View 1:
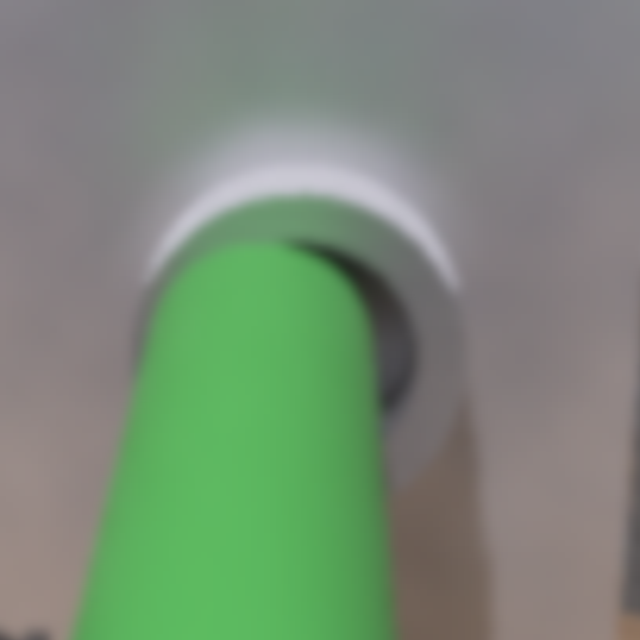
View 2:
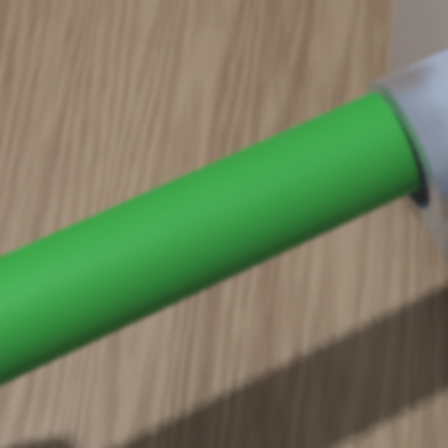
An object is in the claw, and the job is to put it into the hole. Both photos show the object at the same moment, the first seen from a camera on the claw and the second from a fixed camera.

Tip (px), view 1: [260, 355]
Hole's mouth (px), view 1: [298, 359]
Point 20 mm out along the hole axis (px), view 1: [295, 414]
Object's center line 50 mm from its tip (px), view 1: [246, 517]
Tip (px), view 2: [393, 141]
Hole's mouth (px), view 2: [402, 156]
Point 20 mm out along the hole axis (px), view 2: [286, 208]
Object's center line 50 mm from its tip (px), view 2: [92, 278]
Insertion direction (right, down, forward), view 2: [0.89, -0.36, 0.28]
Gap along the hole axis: 0.2 mm
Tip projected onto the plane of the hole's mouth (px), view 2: [394, 141]
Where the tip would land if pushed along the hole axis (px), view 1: [260, 354]

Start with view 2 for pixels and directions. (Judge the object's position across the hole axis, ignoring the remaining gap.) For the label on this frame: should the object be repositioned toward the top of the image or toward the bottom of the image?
Bottom

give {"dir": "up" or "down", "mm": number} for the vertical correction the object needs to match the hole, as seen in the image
{"dir": "down", "mm": 2.8}

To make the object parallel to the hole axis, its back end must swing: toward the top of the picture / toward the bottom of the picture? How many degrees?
Up, 0.5°

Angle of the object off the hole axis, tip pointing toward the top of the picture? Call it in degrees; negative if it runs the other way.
0.5
